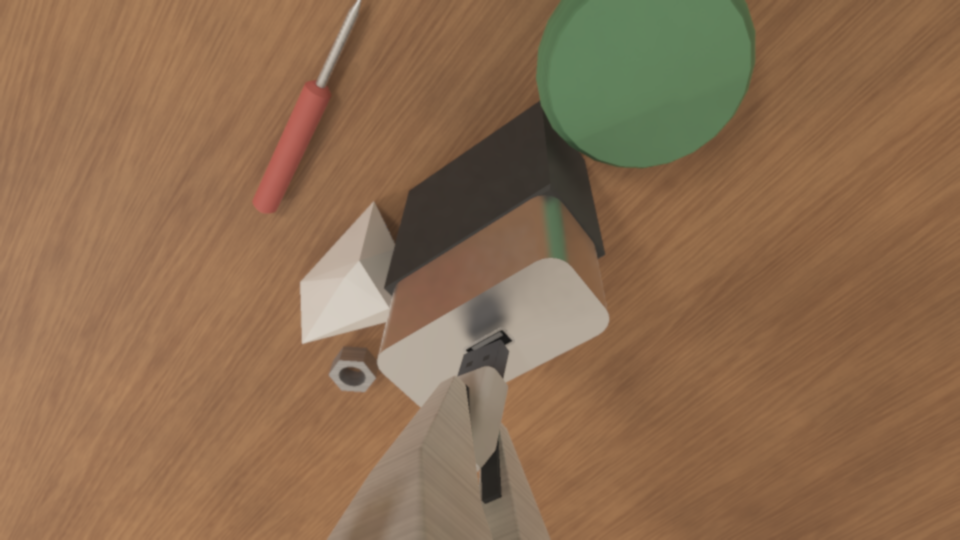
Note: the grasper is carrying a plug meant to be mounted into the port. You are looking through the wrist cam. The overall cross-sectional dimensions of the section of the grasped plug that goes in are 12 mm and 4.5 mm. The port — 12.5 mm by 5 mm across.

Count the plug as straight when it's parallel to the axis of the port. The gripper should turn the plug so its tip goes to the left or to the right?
So the tip goes to the left.

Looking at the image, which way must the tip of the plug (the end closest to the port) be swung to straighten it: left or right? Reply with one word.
left

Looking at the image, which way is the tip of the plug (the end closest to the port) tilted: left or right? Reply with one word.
right

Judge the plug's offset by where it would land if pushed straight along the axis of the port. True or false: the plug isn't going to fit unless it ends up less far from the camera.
False

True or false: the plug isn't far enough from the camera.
True

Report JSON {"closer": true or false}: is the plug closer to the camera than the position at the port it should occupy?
{"closer": true}

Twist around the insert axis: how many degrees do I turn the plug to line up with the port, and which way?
3.4°, counterclockwise

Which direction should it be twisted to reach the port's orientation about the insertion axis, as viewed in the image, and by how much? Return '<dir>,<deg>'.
counterclockwise,3.4
